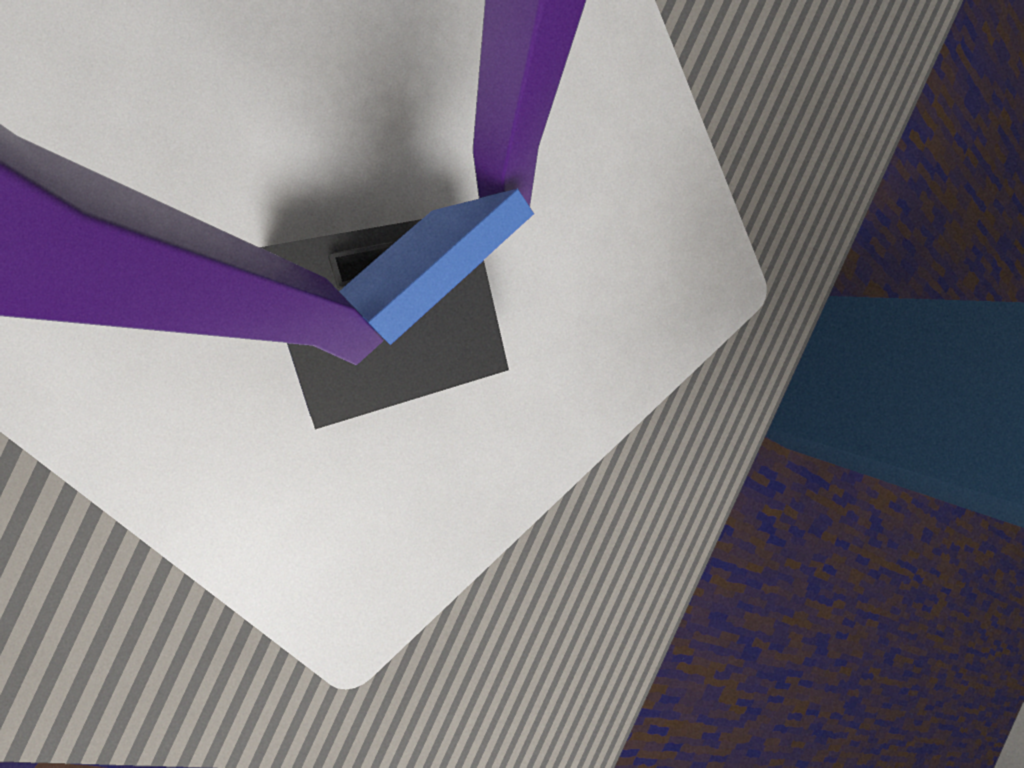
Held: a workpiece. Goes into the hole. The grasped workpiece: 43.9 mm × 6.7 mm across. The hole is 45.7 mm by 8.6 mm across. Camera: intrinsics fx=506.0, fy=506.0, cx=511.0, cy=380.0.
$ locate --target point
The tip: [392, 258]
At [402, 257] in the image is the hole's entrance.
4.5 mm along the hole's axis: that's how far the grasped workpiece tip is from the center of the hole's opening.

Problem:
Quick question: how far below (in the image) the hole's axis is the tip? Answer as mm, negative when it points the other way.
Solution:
1
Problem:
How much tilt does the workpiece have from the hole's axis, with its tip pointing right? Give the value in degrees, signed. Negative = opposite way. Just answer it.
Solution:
0.3
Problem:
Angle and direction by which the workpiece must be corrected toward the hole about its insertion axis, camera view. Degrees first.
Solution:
28.6° clockwise
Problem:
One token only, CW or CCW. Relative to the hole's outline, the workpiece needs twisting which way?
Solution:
CW
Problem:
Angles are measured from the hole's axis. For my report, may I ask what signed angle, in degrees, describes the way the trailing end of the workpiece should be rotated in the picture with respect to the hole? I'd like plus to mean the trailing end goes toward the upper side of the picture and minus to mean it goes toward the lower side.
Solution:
+7.8°
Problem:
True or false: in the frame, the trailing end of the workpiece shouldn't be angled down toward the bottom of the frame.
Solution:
True
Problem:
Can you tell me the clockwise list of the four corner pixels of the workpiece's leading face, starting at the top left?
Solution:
[337, 292], [432, 210], [444, 226], [352, 307]
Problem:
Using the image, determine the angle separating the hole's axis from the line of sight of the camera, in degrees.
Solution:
13.6°
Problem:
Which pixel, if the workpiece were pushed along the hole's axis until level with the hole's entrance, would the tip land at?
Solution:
[390, 259]
